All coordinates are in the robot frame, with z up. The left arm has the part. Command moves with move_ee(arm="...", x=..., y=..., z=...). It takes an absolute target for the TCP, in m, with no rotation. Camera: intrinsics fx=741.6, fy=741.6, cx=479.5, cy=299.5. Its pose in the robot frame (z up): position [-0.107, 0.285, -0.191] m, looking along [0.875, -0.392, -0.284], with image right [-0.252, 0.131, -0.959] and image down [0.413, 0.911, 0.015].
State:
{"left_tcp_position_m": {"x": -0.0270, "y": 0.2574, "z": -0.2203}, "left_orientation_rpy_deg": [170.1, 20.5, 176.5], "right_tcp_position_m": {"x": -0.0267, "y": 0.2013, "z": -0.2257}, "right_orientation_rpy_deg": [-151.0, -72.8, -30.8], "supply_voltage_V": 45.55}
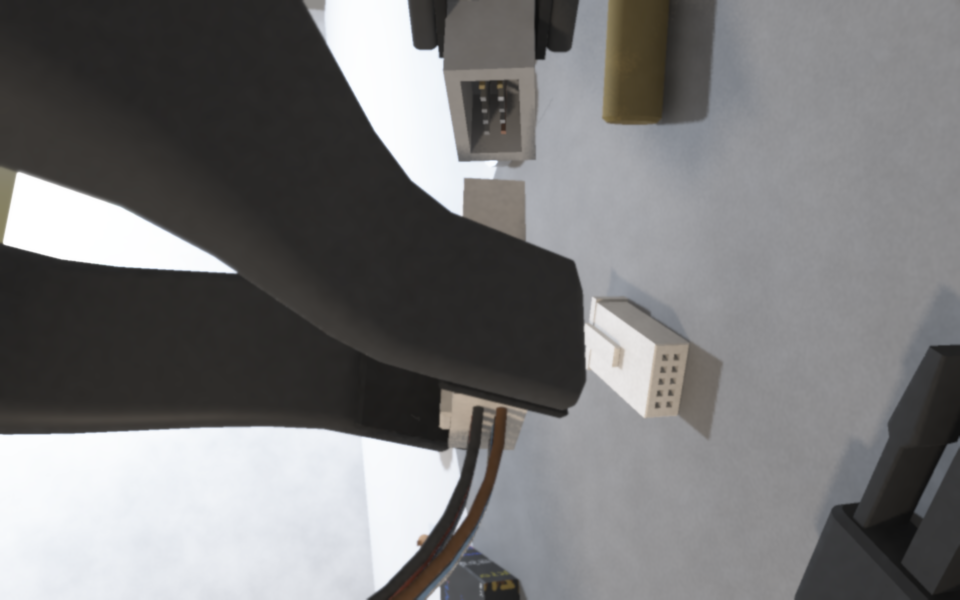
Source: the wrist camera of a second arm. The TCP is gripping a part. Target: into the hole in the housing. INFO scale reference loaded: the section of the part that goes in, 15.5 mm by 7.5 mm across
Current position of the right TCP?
{"x": -0.0267, "y": 0.2013, "z": -0.2257}
